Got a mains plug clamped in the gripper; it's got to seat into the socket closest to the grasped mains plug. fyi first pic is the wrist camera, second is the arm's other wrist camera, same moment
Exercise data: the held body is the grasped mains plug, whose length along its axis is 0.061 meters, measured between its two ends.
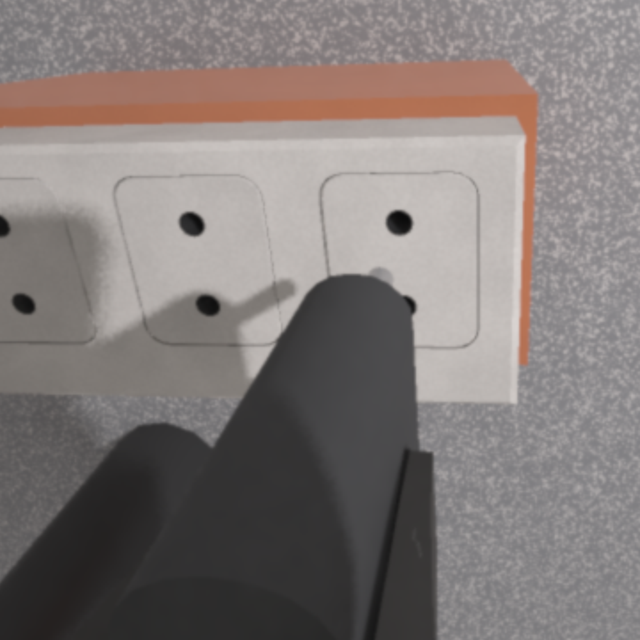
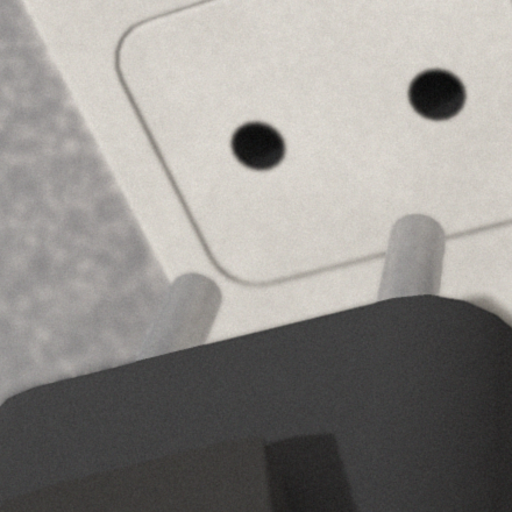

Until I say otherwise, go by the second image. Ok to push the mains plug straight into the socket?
Yes. It's lined up and straight, so guide it straight in.
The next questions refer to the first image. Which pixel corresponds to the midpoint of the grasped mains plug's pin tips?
(384, 329)
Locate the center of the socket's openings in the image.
(401, 266)
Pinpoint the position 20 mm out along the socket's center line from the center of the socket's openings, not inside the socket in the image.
(388, 313)
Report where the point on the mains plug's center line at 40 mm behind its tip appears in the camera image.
(324, 541)
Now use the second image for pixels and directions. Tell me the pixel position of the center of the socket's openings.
(345, 121)
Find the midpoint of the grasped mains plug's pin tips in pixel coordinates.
(305, 263)
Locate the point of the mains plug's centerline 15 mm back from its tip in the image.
(265, 391)
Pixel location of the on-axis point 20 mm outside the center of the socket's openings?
(310, 232)
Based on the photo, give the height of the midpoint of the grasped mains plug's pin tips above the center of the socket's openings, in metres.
0.025 m
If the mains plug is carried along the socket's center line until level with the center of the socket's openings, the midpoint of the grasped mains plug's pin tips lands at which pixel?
(350, 119)
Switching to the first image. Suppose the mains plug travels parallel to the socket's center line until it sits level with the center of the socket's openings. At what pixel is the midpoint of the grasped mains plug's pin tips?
(401, 268)
